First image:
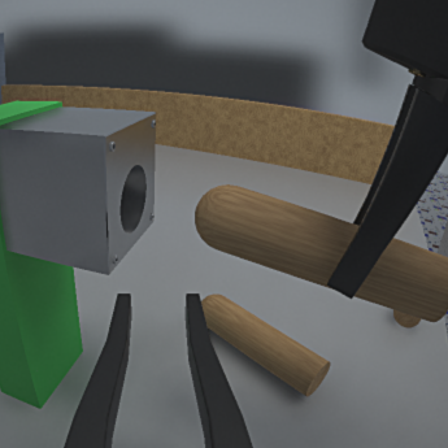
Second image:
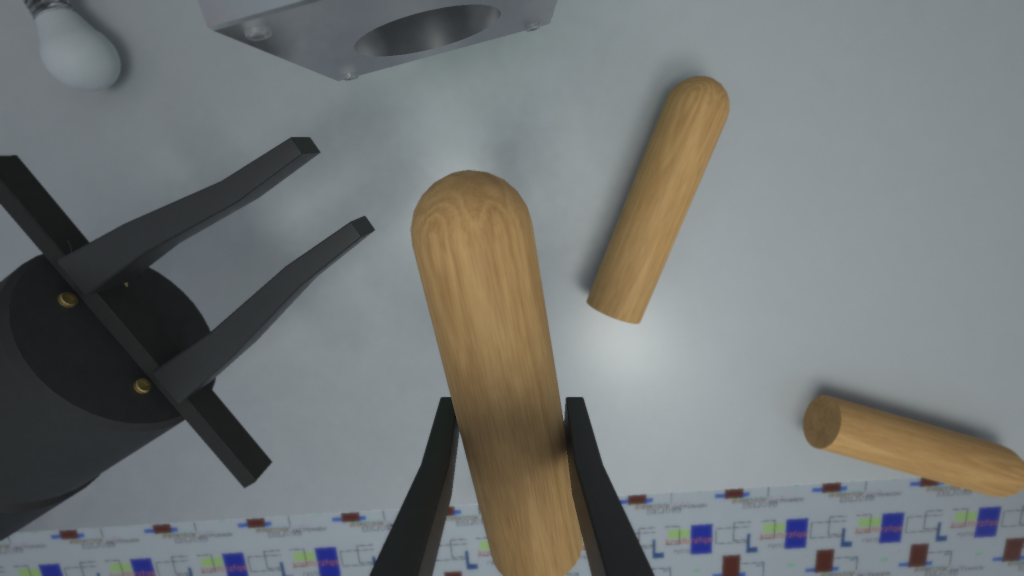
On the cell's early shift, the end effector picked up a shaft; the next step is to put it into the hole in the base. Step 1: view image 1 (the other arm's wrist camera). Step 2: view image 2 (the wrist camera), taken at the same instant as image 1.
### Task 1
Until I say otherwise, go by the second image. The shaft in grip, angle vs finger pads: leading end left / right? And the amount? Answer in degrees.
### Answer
Left, 10 degrees
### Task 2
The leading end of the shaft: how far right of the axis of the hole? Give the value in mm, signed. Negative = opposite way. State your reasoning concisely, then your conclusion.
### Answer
Leading end at (460, 173), hole at (428, 32)
Gap along the axis ≈ 31.9 mm
Pushed straight in, it lands at (422, 33)
Its miss has a component of 5.7 px left
Scale that way ≈ 4.41 px/mm
Offset = 5.7 / 4.41 = 1.3 mm
Answer: -1.3
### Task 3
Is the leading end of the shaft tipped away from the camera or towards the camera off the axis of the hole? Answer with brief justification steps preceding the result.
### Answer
If it were straight, the shaft would be seen about 91° from end-on
It's seen about 99° from end-on
Its tail end leans 99 - 91 = 8° away from the camera, so its leading end points towards the camera
Answer: Towards
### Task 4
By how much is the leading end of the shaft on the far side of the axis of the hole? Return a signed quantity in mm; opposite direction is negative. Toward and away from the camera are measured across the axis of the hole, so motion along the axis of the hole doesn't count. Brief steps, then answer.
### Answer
The second image: leading end at (460, 173), hole at (428, 32)
The first image: leading end at (197, 208), hole at (134, 199)
Let g be the gap along the axis, d the offset away from the second image's camera, and s the offset to the right in the second image
s ≈ -1.3 mm
In the second image it looks 30.9 mm out along the axis: 0.97 g + 0.22 d = 30.9
In the first image it looks -0.4 mm across the axis (down is positive): 0.95 d - 0.31 s = -0.4
Solving: g = 32.0 mm, d = -0.8 mm
Answer: -0.8
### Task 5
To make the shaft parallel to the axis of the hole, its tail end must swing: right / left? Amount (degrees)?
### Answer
Right, 3 degrees
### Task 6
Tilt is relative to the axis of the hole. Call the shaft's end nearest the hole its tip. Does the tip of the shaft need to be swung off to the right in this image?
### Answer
No.
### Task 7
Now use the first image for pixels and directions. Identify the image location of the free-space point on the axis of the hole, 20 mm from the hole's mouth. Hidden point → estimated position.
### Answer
(173, 205)
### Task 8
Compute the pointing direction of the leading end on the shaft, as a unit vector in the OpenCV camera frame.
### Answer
[-0.91, -0.31, 0.29]
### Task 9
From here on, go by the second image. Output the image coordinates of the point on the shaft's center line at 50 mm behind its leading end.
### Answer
(496, 351)
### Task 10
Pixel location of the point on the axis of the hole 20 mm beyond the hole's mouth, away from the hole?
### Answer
(452, 122)
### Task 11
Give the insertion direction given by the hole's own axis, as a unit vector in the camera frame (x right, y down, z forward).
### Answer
[-0.24, -0.94, -0.25]
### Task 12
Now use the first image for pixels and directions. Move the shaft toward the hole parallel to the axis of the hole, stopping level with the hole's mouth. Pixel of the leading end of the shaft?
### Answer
(133, 198)
